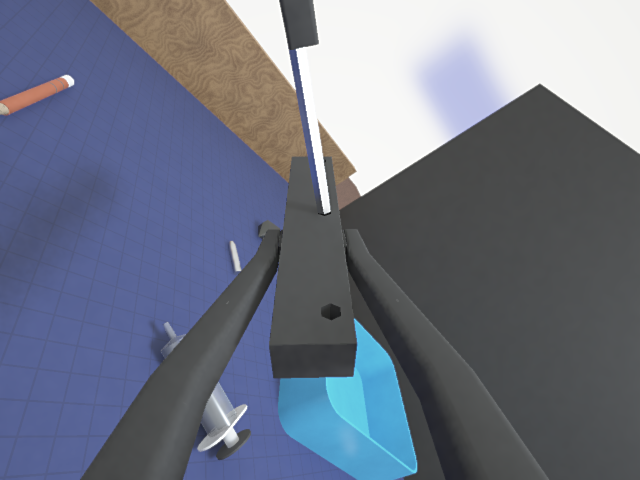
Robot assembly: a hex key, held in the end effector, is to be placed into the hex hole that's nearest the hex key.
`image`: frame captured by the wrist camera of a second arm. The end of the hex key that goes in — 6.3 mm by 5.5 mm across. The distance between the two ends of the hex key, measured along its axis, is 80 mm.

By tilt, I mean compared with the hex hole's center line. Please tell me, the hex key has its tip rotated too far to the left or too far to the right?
Too far to the right.

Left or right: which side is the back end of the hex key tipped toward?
Left

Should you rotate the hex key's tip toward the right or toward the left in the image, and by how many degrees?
Toward the left, 9°
